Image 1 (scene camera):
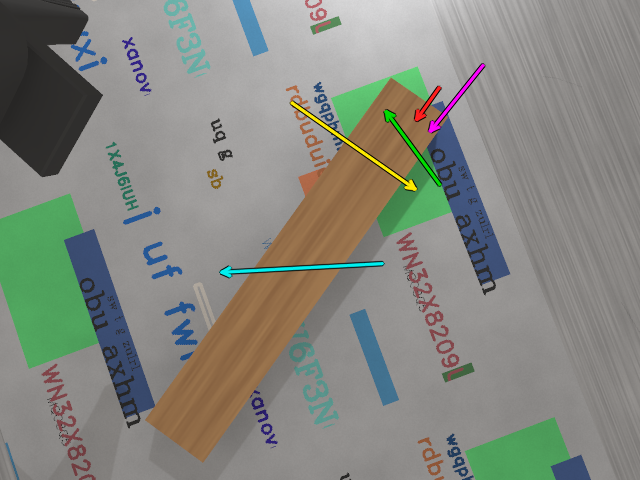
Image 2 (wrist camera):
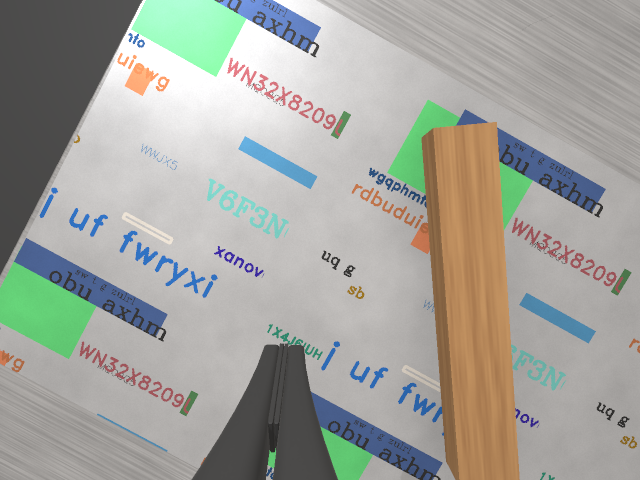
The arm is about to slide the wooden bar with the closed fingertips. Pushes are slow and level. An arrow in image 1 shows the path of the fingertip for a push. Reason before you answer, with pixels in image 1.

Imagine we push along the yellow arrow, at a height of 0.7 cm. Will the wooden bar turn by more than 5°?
Center of mass: (299, 266)
Path: (292, 102) to (414, 188)
Looking along the push, its line passes 7.0 cm left of the center of mass.
Pushing on the left turns it clockwise.
Answer: Yes
